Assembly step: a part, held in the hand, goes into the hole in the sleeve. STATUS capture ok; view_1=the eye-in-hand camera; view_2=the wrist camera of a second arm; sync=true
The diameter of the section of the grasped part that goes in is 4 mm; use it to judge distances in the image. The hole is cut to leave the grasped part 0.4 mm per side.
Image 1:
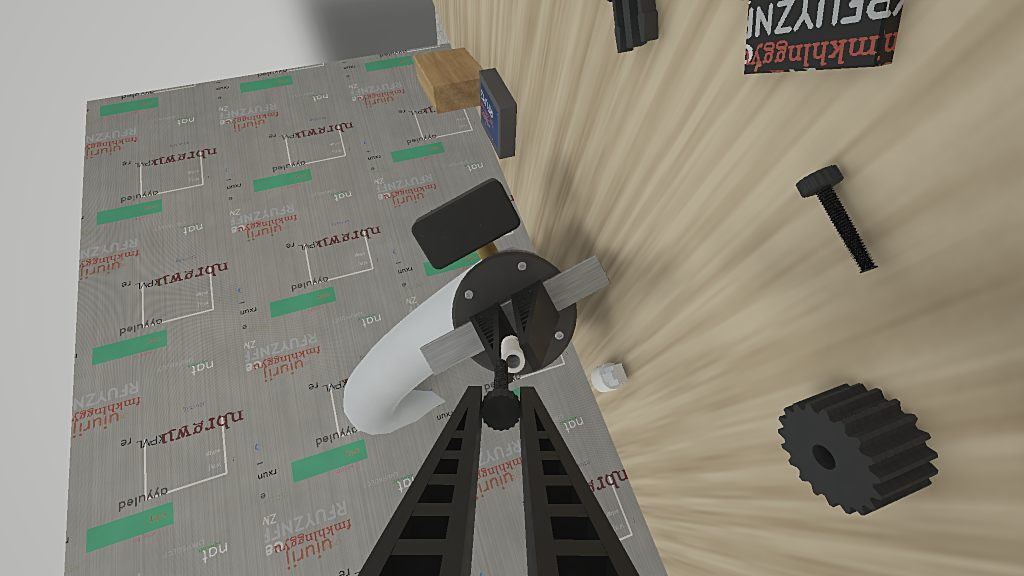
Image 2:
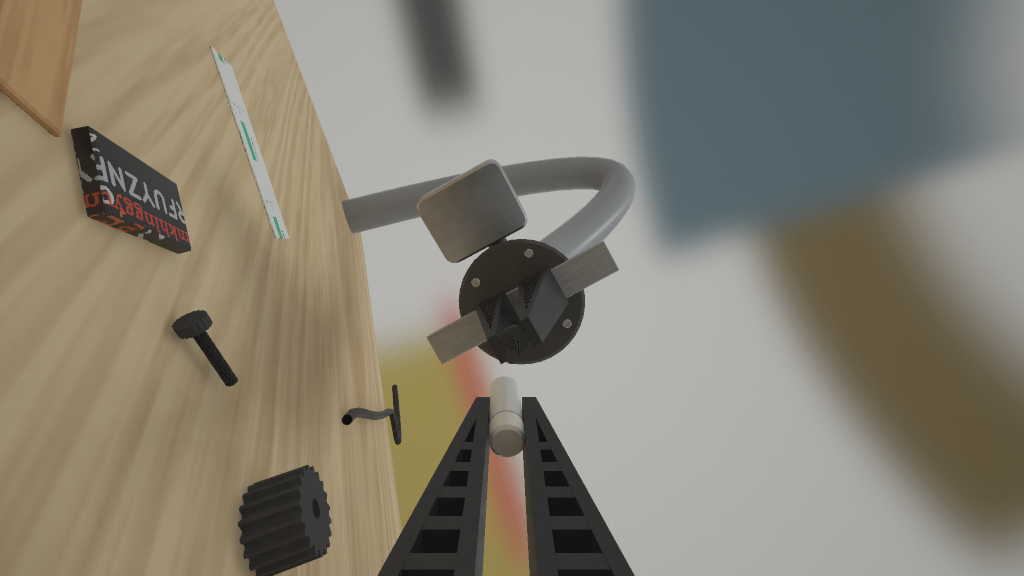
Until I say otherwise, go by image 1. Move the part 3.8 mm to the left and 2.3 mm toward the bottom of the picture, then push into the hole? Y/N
No. That move goes the wrong way. Tilt the part's rear end 9.6° toward the top of the picture, pivoting on its tip. Move the part 3.8 mm to the right and 2.3 mm toward the bottom of the picture. Then slide it straight in.
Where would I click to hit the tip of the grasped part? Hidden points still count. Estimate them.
(501, 364)
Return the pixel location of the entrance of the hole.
(513, 361)
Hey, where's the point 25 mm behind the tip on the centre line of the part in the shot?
(500, 408)
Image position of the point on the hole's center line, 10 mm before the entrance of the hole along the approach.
(514, 370)
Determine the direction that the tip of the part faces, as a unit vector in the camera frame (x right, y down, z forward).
[-0.01, -0.25, 0.97]
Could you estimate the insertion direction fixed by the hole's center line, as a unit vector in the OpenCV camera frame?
[-0.01, -0.08, 1.00]
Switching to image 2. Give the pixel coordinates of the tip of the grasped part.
(511, 357)
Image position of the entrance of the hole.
(504, 389)
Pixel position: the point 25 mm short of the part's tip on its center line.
(514, 339)
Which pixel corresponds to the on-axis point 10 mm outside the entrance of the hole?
(503, 373)
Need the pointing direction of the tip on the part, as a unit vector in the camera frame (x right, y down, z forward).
[-0.06, 0.08, -0.99]
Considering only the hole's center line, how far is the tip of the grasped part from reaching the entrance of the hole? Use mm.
12.4 mm
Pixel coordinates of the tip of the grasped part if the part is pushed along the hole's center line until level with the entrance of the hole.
(513, 376)
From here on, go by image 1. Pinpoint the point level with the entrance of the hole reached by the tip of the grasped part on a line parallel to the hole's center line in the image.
(501, 354)
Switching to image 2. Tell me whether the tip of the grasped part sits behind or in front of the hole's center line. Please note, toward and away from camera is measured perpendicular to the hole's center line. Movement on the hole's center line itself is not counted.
in front
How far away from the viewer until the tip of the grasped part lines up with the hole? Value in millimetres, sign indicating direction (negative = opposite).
3.6
